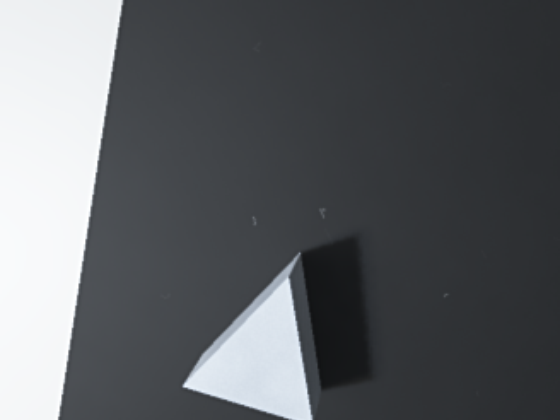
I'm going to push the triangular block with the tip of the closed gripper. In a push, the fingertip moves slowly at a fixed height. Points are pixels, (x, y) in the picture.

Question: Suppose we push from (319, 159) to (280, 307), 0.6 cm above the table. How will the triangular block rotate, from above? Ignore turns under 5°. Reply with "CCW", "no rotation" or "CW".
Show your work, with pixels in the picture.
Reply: In the picture, it goes mostly down.
The center of mass is at (268, 349). Projected to the push's height, it's at (271, 341).
The push's line passes through the center of mass.
Pushing down, through the center of mass, slides it with almost no turn.
Answer: no rotation
